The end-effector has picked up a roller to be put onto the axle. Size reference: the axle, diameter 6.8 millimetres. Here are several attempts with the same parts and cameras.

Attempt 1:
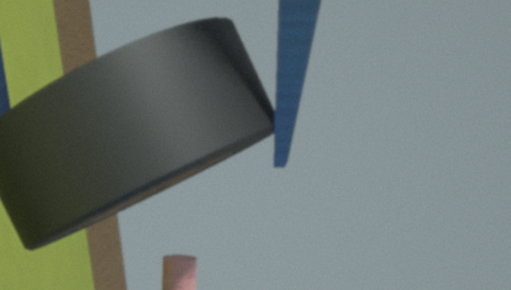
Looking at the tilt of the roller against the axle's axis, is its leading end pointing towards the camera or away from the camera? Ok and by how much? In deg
Towards, 7°

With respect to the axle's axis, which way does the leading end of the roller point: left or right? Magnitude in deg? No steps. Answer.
Right, 28°

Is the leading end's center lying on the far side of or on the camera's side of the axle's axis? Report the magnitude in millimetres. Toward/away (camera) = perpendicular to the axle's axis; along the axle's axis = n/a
Camera's side, 2.5 mm
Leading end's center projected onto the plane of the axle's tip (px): x=152, y=259

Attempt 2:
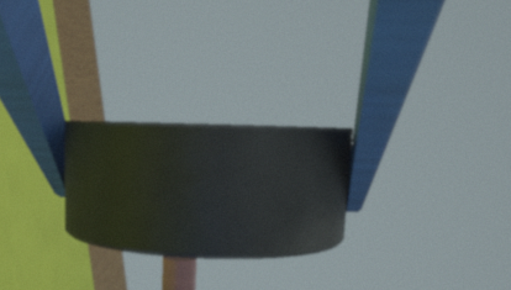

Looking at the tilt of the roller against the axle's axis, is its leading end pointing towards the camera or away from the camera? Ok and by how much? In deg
0°

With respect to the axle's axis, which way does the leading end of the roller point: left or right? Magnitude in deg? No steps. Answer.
0°

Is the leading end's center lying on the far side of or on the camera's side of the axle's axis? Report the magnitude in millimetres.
Camera's side, 0.8 mm
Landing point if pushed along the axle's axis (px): x=201, y=259

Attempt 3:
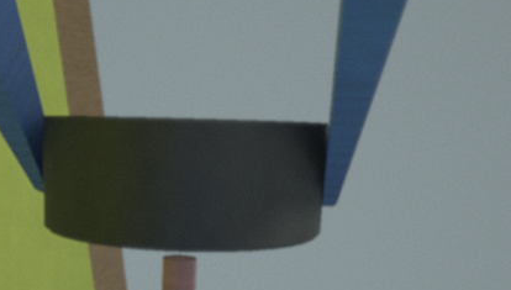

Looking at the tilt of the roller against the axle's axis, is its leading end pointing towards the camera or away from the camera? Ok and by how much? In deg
0°

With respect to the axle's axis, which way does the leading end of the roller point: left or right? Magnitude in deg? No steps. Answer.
0°

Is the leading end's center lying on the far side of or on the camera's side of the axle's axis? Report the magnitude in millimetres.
0.0 mm
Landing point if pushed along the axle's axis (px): x=179, y=257

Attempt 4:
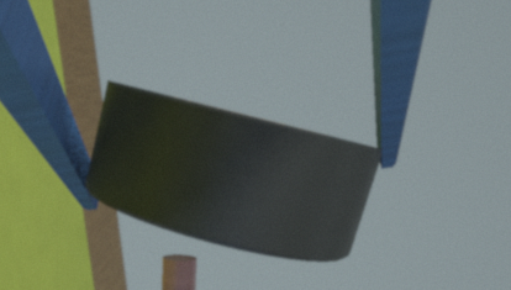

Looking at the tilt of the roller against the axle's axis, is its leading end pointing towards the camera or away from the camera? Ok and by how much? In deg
Away, 2°

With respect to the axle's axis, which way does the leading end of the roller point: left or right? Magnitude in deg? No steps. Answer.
Left, 12°

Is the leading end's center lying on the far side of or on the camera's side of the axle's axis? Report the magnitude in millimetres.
Far side, 2.4 mm
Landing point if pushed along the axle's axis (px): x=214, y=256

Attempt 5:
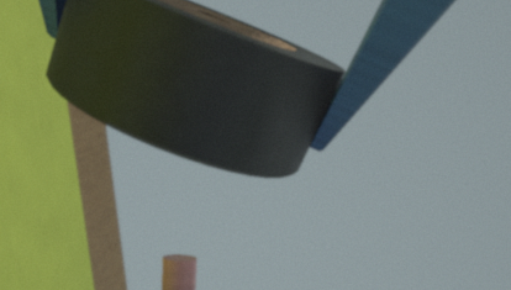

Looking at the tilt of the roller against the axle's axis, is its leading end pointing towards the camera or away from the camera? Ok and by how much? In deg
Away, 13°

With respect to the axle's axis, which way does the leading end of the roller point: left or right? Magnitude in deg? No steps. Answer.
Left, 19°

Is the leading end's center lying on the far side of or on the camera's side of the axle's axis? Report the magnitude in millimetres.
Far side, 6.6 mm
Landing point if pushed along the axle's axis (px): x=169, y=251
